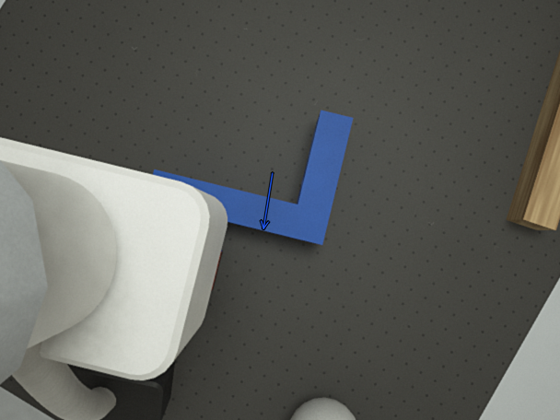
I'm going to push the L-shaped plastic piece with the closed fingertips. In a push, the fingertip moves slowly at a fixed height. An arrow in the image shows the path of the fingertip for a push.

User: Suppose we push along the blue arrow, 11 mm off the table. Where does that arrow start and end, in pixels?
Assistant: From [272, 172] to [263, 228]

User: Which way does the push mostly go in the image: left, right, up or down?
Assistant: down

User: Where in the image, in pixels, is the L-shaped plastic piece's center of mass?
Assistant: [269, 192]

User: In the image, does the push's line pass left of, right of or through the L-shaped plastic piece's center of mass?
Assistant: Through it

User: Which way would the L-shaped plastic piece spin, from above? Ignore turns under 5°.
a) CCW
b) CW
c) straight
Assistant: c
